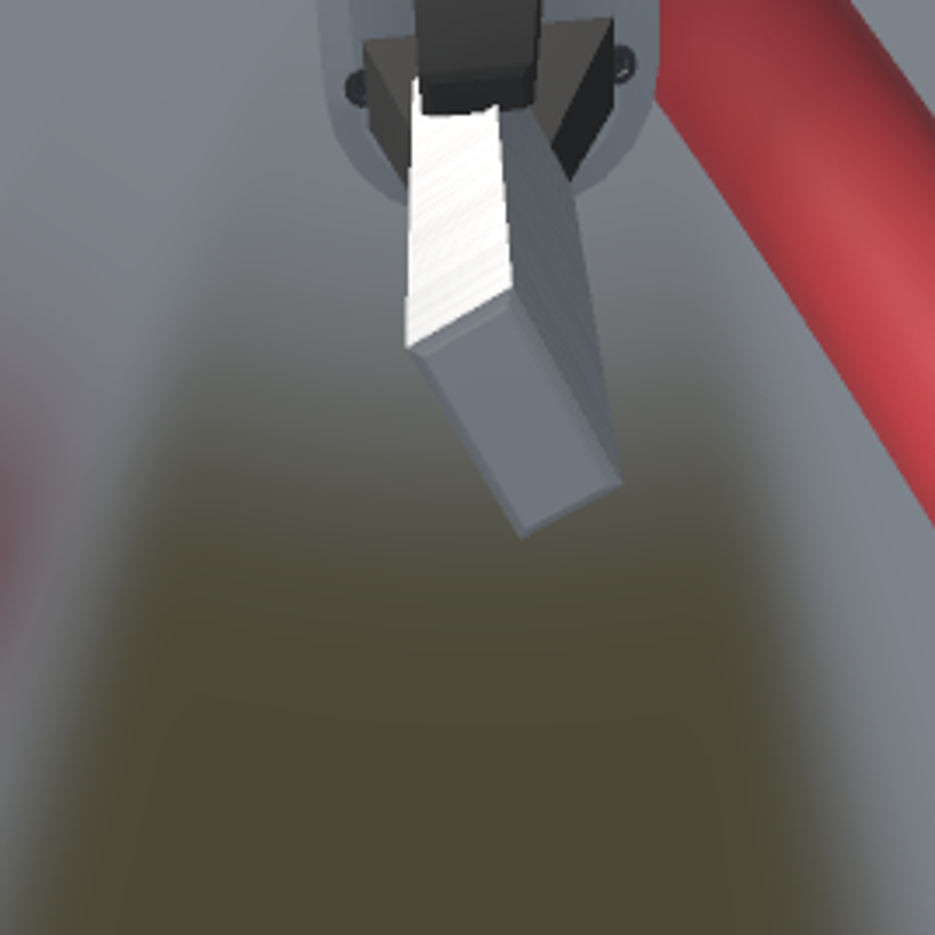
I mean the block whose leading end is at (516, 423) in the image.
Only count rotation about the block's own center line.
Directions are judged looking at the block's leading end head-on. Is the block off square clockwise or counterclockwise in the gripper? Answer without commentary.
Counterclockwise
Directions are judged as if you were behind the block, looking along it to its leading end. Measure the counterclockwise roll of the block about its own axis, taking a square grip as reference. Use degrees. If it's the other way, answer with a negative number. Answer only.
-26.1
